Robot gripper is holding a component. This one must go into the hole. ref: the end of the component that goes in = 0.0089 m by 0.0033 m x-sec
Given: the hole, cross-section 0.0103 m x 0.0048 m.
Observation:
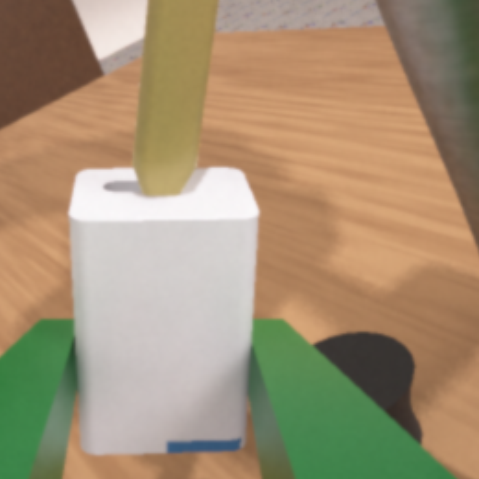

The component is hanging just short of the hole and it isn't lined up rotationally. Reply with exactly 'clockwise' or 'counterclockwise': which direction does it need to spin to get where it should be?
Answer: clockwise

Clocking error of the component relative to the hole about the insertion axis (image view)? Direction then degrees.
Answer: CCW 13 deg

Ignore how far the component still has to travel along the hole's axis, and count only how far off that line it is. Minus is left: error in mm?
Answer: 3.0 mm

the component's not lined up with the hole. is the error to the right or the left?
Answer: to the right

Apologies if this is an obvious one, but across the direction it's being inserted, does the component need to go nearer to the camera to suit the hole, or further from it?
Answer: further

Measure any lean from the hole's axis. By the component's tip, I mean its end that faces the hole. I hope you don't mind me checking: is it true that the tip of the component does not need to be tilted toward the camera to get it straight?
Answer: No

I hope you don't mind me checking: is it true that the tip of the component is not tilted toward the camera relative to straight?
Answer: Yes

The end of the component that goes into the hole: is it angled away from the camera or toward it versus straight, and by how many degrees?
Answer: Away from the camera, 3°

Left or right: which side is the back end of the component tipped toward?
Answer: Right

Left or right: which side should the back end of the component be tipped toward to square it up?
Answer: Left
